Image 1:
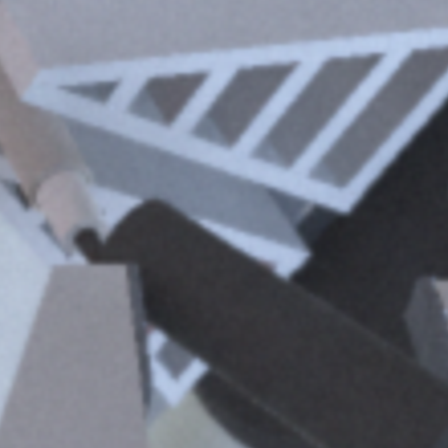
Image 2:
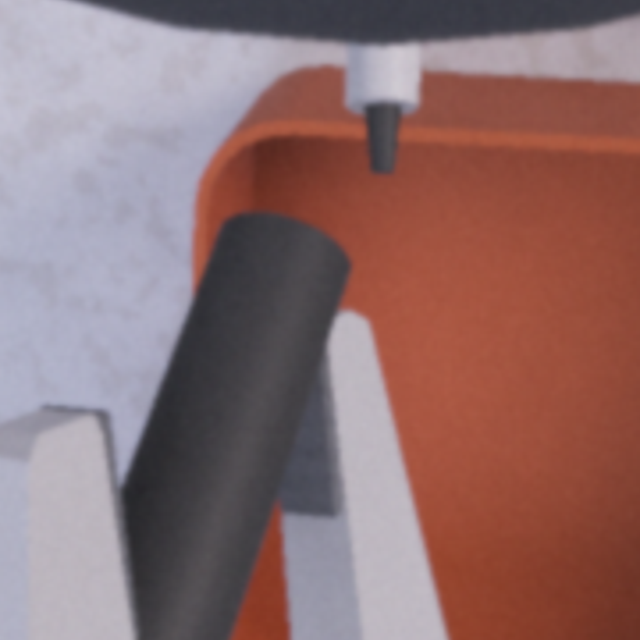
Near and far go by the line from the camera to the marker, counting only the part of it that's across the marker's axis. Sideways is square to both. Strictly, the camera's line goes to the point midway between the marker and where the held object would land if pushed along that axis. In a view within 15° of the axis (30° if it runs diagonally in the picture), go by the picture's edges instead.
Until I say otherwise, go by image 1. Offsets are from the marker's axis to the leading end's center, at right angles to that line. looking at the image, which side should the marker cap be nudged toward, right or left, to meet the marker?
left

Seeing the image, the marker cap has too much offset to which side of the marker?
The right

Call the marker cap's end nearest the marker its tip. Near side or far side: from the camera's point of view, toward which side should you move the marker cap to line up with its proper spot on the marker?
Far side

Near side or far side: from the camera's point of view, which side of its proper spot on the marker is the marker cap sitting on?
Near side

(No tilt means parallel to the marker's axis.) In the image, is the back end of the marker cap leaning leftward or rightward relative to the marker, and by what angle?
Rightward, 23.3°

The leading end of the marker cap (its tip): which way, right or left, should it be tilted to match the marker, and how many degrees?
Right, 23.3°

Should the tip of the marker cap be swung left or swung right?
It should be swung right.
